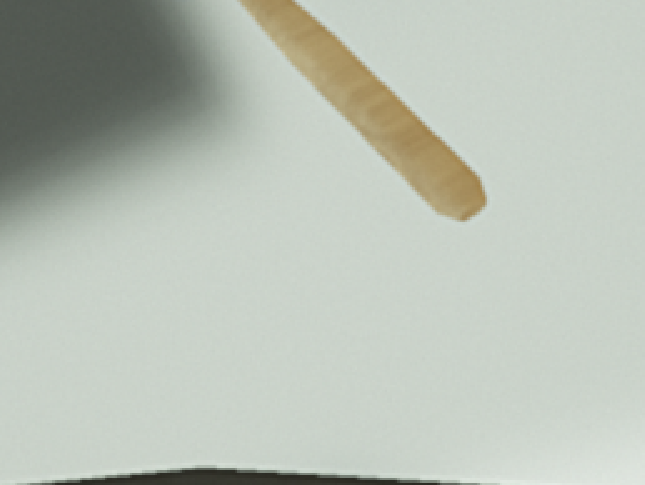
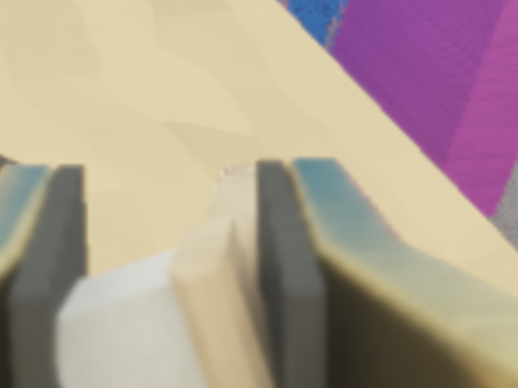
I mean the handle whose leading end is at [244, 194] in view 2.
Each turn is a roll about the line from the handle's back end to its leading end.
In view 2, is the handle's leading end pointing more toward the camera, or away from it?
Away
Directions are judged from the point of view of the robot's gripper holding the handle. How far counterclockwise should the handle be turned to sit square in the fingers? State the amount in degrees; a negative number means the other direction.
-18
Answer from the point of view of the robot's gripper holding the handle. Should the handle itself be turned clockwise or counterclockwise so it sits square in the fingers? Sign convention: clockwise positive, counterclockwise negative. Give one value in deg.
+18
